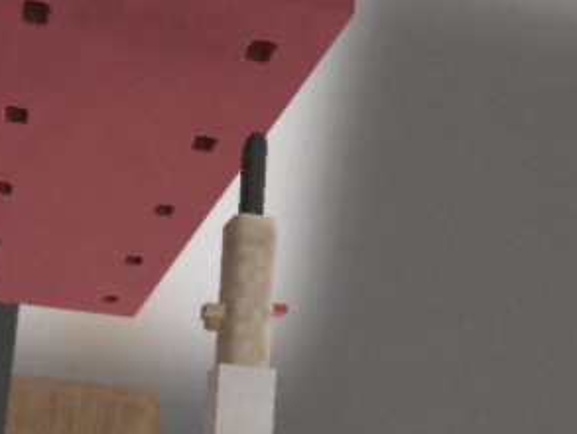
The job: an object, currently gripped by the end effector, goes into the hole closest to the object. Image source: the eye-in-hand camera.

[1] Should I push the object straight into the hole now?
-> Not yet. Tilt the object's back end 3.2° nearer to the camera, pivoting on its tip. Move the object 4.7 mm nearer to the camera. Then slide it straight in.
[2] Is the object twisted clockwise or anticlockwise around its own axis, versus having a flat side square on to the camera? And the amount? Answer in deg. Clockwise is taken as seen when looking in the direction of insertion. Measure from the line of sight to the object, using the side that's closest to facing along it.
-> 13.2° clockwise
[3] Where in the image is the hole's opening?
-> (259,52)
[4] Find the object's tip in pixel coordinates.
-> (255,137)
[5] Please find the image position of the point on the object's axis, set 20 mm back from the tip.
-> (246,275)
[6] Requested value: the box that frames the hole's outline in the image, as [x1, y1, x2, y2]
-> [242, 41, 275, 63]
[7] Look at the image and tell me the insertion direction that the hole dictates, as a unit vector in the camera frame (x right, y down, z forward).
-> [0.07, -0.99, 0.14]
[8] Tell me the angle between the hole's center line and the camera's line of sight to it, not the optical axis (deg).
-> 63.9
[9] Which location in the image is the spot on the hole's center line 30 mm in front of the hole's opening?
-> (245,259)
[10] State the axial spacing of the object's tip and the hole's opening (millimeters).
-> 10.6
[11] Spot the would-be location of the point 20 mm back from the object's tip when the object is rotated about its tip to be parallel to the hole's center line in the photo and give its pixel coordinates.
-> (246,273)
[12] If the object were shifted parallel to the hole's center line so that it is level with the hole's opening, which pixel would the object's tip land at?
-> (259,67)
